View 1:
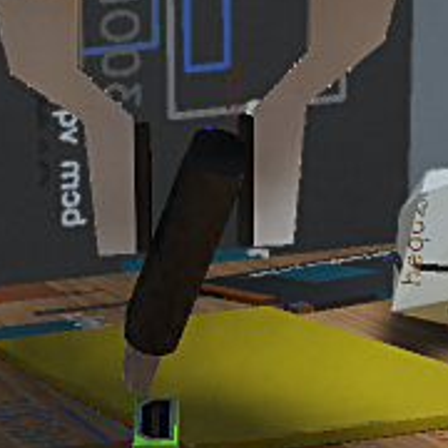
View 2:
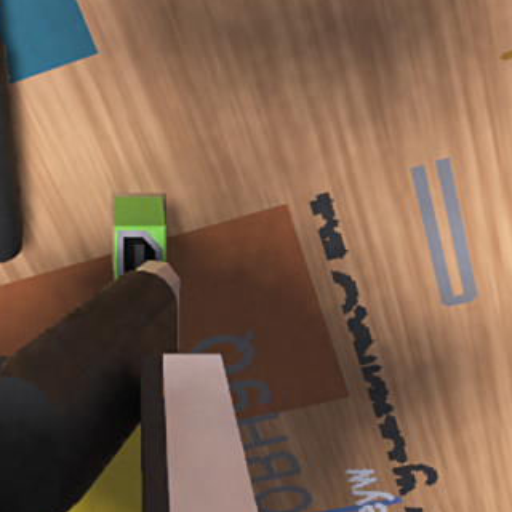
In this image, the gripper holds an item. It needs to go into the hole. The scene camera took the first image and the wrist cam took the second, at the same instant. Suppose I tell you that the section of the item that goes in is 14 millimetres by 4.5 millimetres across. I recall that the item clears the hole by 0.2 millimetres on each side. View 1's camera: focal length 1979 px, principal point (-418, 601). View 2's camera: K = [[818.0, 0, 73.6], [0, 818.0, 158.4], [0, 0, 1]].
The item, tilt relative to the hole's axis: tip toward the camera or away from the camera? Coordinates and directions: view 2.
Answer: away
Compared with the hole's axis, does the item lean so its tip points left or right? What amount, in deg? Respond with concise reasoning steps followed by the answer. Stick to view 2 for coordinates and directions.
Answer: Tip at (163, 311)
30 mm back along its center line: (81, 392)
If it were straight, that would be at (174, 437)
The difference has a component of 91.1 px left
At about 9.6 px/mm, that's 91.1 / 9.6 = 9.5 mm
Its back end leans asin(9.5 / 30) = 18° that way, so its tip points right
So: right, 18 degrees
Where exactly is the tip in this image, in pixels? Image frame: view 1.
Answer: (135, 370)
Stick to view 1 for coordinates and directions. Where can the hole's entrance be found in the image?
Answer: (155, 418)
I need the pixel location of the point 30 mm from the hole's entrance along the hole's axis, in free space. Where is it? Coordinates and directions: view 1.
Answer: (151, 266)
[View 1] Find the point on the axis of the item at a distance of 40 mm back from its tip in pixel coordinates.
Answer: (208, 179)
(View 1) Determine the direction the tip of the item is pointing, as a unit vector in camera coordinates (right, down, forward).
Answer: [-0.11, 0.70, 0.70]
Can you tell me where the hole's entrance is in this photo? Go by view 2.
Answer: (139, 281)
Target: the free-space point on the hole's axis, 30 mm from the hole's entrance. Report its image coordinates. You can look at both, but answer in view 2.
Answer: (142, 385)
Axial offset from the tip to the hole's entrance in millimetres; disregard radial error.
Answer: 10.1 mm
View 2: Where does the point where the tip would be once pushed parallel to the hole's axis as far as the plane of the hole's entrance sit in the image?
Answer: (161, 281)
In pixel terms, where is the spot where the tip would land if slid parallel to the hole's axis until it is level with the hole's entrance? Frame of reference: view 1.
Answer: (136, 419)
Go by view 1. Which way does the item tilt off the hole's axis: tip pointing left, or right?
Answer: left
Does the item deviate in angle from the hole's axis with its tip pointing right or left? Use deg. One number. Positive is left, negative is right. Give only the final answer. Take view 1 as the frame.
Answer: 18
